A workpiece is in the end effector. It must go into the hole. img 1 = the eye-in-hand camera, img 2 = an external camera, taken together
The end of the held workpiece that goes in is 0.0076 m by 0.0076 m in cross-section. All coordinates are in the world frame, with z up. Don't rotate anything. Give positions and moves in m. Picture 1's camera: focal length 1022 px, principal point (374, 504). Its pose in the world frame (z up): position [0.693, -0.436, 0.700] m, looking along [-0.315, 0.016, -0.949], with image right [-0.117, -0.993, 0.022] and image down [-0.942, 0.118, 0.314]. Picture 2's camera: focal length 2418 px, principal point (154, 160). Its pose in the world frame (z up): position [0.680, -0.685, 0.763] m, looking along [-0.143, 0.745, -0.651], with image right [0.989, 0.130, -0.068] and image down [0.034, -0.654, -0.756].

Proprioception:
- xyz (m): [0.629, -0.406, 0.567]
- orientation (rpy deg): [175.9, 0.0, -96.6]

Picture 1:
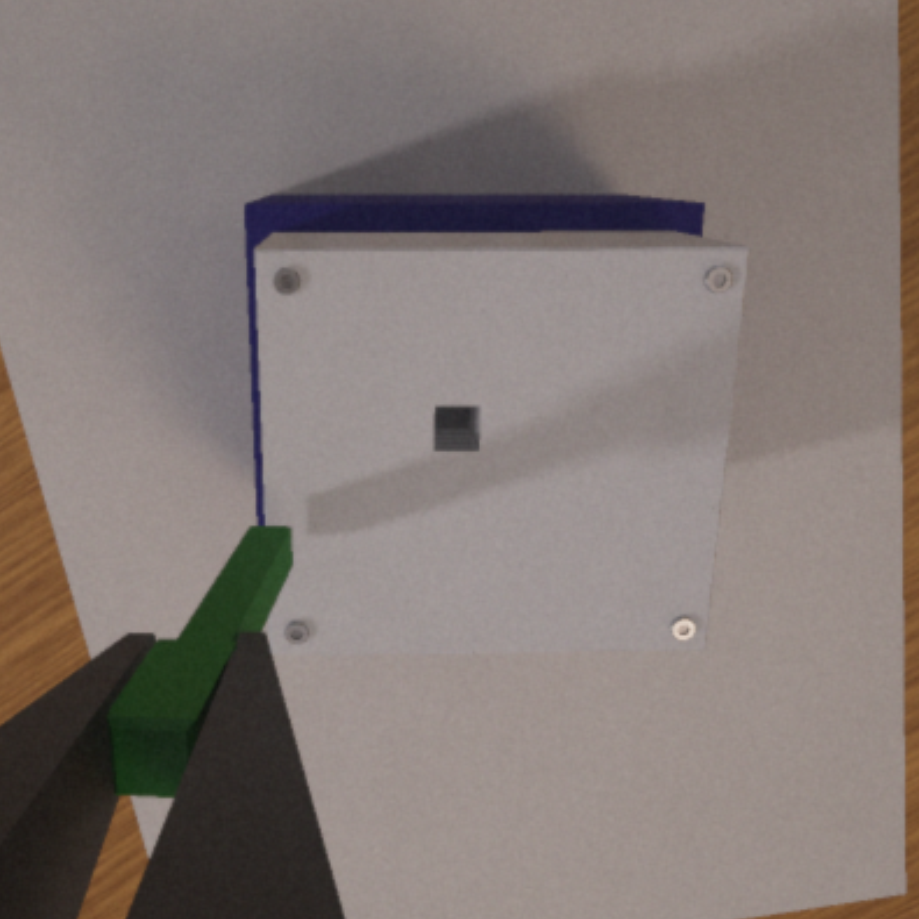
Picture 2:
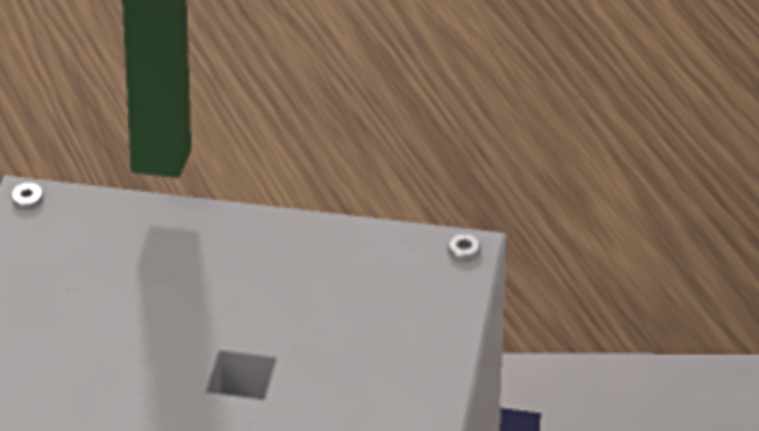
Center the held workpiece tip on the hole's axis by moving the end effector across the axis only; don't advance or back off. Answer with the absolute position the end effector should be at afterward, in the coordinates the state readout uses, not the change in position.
[0.645, -0.442, 0.567]
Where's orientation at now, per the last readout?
[175.9, 0.0, -96.6]
